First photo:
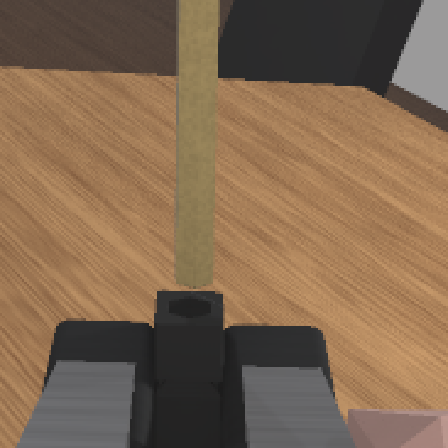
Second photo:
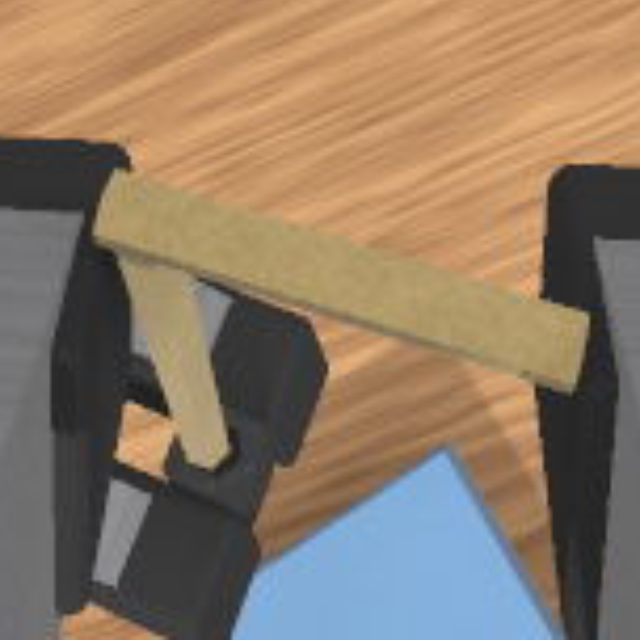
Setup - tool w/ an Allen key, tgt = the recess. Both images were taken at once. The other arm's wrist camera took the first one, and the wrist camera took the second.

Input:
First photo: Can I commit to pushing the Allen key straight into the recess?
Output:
No. Twist the Allen key 5 degrees clockwise, as seen from its tail end. Shift the Allen key 0.5 mm away from the camera. Then push it straight in.
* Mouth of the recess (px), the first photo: (189, 307)
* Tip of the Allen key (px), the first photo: (193, 280)
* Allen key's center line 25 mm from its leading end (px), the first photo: (197, 31)
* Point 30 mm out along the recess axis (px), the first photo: (193, 10)
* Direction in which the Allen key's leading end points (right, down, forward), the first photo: [0.00, 0.98, 0.22]
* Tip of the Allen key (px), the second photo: (206, 443)
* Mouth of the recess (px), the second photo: (215, 448)
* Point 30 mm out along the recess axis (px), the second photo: (196, 375)
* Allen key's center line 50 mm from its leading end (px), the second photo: (165, 300)
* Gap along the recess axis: 3.1 mm
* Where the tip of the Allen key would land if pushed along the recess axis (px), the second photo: (208, 450)
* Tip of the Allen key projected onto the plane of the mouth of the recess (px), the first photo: (193, 309)
